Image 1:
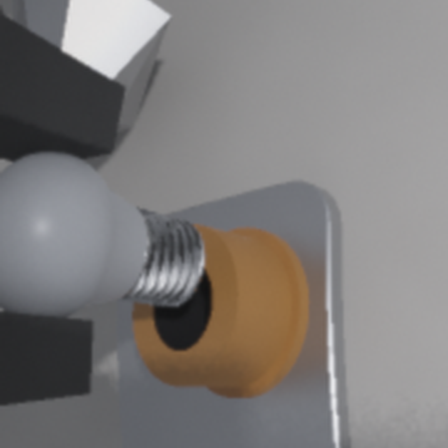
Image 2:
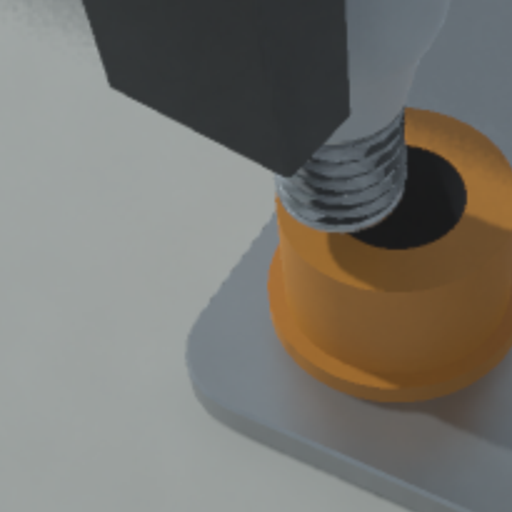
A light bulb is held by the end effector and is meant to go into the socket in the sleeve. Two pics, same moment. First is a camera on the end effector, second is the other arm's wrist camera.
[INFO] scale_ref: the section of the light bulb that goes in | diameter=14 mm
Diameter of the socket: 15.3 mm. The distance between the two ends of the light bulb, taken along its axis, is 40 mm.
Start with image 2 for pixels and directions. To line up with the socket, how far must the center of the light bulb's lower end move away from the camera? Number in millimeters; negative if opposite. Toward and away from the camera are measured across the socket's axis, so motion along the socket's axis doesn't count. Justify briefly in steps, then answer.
Image 2: leading end at (340, 186), socket at (397, 195)
Image 1: leading end at (177, 263), socket at (181, 304)
Let g be the gap along the axis, d the offset away from image 2's camera, and s the offset to the right in image 2
s ≈ -6.1 mm
In image 2 it looks 1.0 mm out along the axis: 0.66 g + 0.75 d + 0.02 s = 1.0
In image 1 it looks 1.8 mm out along the axis: 0.71 g - 0.47 d + 0.53 s = 1.8
Solving: g = 5.1 mm, d = -3.0 mm
=> 3.0
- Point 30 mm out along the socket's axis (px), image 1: (47, 286)
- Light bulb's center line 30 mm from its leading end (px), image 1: (37, 235)
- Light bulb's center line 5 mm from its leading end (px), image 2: (339, 153)
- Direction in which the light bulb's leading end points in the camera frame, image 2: [0.00, 0.53, 0.85]
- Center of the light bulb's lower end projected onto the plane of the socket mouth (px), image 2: (342, 217)
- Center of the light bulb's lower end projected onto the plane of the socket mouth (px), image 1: (197, 267)
